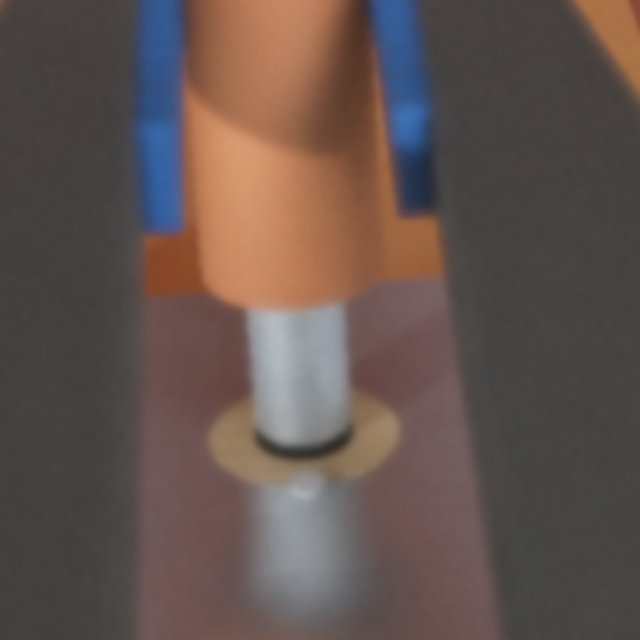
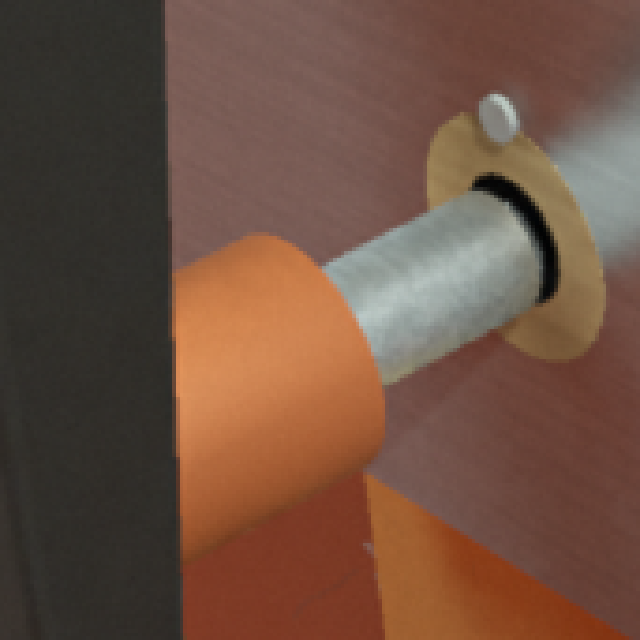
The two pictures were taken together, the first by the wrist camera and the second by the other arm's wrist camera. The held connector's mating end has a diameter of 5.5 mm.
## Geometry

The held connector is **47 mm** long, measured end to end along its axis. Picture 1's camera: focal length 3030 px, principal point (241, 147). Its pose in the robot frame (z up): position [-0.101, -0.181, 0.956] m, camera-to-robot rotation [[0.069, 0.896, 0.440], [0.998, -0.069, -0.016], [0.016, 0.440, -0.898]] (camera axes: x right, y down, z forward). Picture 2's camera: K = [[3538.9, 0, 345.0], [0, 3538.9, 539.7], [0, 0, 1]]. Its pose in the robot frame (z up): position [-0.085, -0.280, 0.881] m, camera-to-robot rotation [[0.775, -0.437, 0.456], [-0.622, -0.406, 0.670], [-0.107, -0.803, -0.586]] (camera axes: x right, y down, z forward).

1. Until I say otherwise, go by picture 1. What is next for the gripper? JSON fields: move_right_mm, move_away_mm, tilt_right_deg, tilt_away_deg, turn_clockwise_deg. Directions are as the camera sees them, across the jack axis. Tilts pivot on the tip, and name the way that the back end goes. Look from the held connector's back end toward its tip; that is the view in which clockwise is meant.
{"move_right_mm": 0.0, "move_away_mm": -0.2, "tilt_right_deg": 0, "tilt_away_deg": 0, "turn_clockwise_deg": 0}
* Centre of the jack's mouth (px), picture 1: (304, 435)
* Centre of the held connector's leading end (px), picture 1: (304, 431)
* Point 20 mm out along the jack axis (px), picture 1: (283, 128)
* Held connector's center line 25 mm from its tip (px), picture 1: (278, 43)
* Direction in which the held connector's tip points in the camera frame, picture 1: [0.07, 0.90, 0.44]
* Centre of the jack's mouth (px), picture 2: (513, 238)
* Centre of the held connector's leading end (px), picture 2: (511, 244)
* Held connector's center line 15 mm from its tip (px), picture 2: (224, 394)
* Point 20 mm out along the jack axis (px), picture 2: (126, 443)
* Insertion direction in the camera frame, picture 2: [0.78, -0.44, 0.46]
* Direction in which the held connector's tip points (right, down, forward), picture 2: [0.78, -0.43, 0.46]
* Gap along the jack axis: 0 mm
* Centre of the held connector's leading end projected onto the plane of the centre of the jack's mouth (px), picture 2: (513, 242)
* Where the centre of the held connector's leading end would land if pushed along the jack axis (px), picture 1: (304, 433)
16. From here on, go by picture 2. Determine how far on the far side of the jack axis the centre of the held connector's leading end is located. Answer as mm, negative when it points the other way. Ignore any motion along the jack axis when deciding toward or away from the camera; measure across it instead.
0
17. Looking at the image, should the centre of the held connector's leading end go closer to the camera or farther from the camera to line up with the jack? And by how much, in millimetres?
0 mm
